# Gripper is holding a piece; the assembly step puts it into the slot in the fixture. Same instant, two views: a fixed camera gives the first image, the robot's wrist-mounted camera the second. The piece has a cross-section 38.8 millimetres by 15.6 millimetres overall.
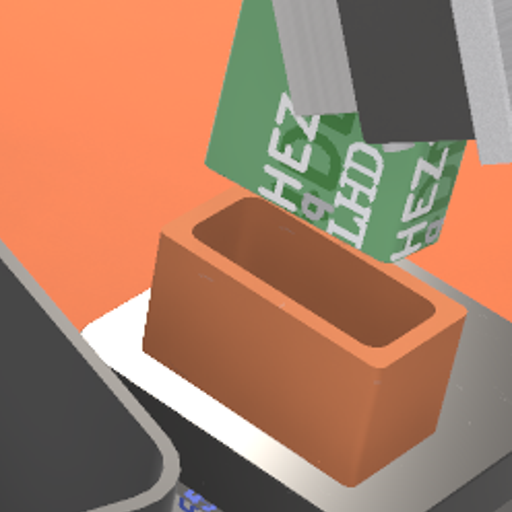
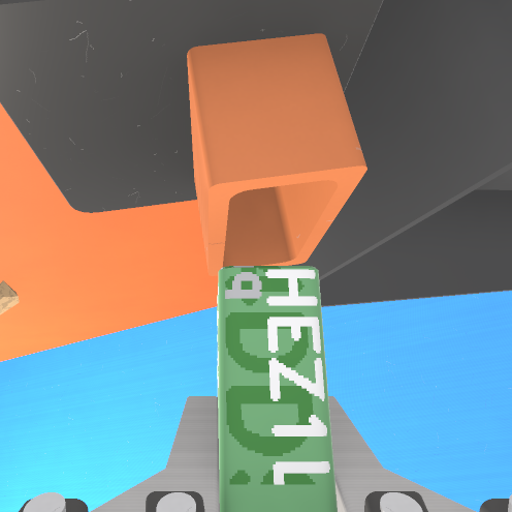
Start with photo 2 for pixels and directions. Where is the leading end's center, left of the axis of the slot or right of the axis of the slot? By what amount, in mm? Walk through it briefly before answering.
Leading end at [257, 291], slot at [269, 234]
Gap along the axis ≈ 9.8 mm
Pushed straight in, it lands at [248, 243]
Its miss has a component of 22.2 px left
Scale that way ≈ 5.08 px/mm
Offset = 22.2 / 5.08 = 4.4 mm
Final answer: left, 4.4 mm
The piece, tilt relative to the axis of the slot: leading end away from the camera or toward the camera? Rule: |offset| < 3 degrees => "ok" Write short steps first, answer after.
If it were straight, the piece would be seen about 77° from end-on
It's seen about 78° from end-on
Its tail end leans 78 - 77 = 1° away from the camera, so its leading end points toward the camera
Final answer: ok
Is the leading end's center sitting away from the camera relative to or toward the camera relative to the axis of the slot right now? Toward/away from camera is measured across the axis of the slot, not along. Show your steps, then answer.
Photo 2: leading end at [257, 291], slot at [269, 234]
Photo 1: leading end at [319, 202], slot at [312, 269]
Let g be the gap along the axis, d the offset away from photo 2's camera, and s the offset to the right in photo 2
s ≈ -4.4 mm
In photo 2 it looks 10.2 mm out along the axis: 0.94 g + 0.34 d + 0.01 s = 10.2
In photo 1 it looks -1.2 mm across the axis (right is positive): -0.93 d - 0.38 s = -1.2
Solving: g = 9.8 mm, d = 3.1 mm
Final answer: away
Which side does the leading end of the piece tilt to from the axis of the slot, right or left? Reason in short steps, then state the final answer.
Leading end at [257, 291]
30 mm back along its center line: [263, 464]
If it were straight, that would be at [290, 463]
The difference has a component of 26.9 px left
At about 5.89 px/mm, that's 26.9 / 5.89 = 4.6 mm
Its tail end leans asin(4.6 / 30) = 9° that way, so its leading end points right
Final answer: right
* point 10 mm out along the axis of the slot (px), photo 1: [322, 221]
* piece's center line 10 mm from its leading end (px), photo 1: [333, 148]
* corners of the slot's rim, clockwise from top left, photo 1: [184, 231], [252, 192], [443, 309], [376, 352]
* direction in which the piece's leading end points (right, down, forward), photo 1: [-0.14, 0.82, 0.55]
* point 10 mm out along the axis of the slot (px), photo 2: [280, 284]
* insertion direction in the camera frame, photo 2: [-0.15, -0.92, 0.36]
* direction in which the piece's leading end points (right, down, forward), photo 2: [0.00, -0.95, 0.33]
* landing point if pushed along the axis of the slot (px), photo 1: [309, 250]
